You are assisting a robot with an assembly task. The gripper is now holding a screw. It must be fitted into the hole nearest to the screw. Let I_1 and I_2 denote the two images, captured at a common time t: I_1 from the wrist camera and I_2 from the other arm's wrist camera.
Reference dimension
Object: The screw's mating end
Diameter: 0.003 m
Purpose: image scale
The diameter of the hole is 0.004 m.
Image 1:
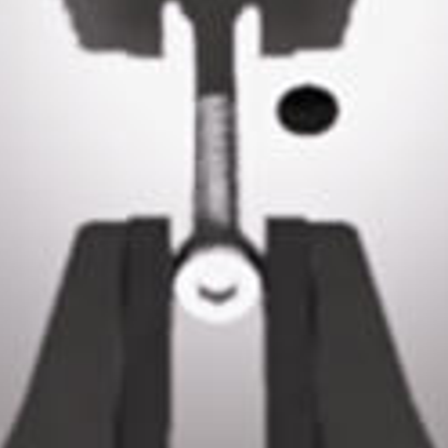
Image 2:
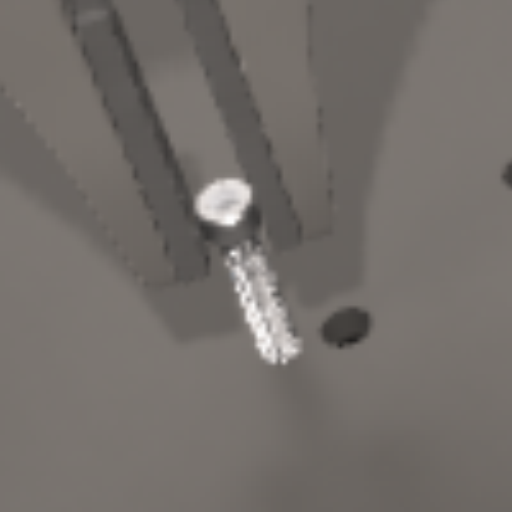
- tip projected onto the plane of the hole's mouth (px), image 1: (217, 114)
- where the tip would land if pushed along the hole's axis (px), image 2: (282, 350)
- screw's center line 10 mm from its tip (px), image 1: (217, 220)
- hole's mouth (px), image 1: (307, 110)
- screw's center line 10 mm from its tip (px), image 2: (246, 257)
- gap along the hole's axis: 0 mm
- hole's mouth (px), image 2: (346, 327)
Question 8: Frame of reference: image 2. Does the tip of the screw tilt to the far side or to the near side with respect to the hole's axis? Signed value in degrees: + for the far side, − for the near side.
0
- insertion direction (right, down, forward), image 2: [0.24, 0.63, 0.74]
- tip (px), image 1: (217, 116)
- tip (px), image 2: (282, 348)
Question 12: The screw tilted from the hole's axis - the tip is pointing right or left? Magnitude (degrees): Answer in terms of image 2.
0°
